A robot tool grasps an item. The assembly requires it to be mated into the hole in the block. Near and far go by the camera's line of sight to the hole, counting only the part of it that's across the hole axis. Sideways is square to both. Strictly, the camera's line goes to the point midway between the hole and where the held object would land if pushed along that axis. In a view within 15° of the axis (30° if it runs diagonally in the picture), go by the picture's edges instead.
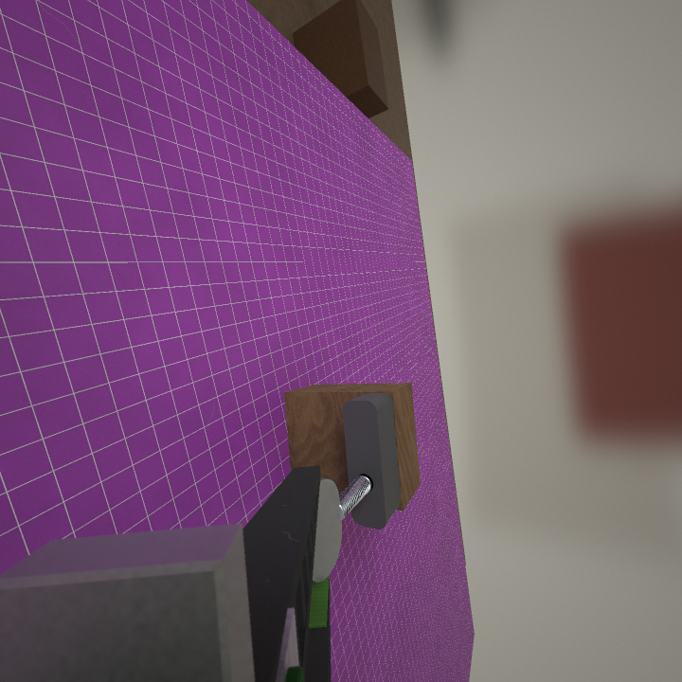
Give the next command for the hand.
It's lined up and straight, so guide it straight in.
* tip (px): x=363, y=484
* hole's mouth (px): x=365, y=482
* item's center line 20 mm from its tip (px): x=347, y=500
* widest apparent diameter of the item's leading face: 18 px
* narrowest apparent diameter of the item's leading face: 14 px
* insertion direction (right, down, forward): [0.49, -0.03, 0.87]
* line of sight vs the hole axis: 35°
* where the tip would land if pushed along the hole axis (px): x=364, y=482
